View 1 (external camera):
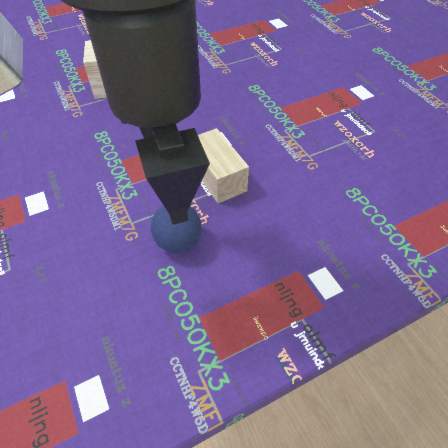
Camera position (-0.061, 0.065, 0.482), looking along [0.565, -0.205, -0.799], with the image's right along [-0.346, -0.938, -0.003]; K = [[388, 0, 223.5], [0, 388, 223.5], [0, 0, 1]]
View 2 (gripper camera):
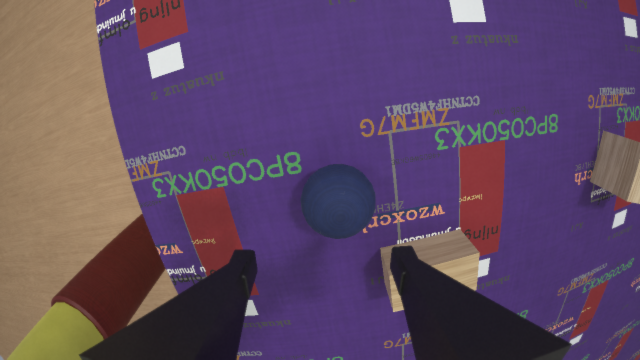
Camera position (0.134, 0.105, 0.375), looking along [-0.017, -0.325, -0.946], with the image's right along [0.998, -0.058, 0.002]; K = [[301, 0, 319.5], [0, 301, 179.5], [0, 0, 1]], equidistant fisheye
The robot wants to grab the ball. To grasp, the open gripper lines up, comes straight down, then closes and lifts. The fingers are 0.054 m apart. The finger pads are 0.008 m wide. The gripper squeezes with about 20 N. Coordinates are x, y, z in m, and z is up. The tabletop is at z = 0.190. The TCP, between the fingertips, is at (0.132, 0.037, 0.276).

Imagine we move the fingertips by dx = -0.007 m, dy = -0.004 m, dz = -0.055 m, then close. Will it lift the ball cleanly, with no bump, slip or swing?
No
